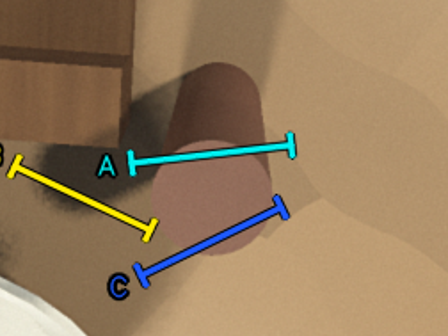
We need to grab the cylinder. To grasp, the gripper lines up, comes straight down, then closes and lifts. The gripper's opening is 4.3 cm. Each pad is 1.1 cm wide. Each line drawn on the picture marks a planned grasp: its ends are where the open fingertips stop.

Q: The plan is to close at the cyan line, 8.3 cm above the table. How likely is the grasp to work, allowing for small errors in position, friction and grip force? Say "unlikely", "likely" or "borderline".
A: likely
